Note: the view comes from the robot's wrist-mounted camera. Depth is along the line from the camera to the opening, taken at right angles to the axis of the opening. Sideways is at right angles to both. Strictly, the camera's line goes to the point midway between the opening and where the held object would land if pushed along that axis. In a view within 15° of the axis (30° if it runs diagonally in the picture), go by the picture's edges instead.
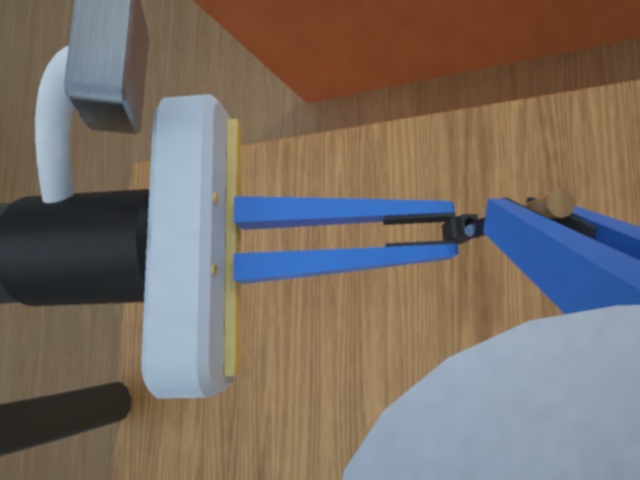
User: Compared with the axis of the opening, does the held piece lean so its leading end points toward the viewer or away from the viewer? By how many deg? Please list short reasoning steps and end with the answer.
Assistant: If it were straight, the held piece would be seen about 25° from end-on
It's seen about 21° from end-on
Its rear end leans 25 - 21 = 4° toward the viewer, so its leading end points away from the viewer
Final answer: away, 4°

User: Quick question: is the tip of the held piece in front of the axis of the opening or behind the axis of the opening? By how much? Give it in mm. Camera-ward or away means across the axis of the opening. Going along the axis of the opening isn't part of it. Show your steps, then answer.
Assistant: Leading end at [469, 230], opening at [470, 223]
Gap along the axis ≈ 3.3 mm
Pushed straight in, it lands at [466, 232]
Its miss has a component of 8.0 px toward the viewer
Scale that way ≈ 2.08 px/mm
Offset = 8.0 / 2.08 = 3.8 mm
Final answer: in front, 3.8 mm

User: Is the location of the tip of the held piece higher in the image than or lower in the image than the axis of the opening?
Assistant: lower

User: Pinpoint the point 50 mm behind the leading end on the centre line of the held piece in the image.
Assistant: [525, 213]

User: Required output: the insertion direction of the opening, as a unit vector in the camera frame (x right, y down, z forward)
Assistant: [-0.05, 0.20, 0.98]

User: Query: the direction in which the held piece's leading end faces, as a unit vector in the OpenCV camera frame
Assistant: [-0.02, 0.09, 1.00]

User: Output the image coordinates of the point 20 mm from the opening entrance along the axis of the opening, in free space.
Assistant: [489, 211]

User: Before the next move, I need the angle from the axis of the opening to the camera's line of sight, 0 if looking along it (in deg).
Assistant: 26°

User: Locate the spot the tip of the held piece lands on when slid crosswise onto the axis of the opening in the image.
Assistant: [473, 221]
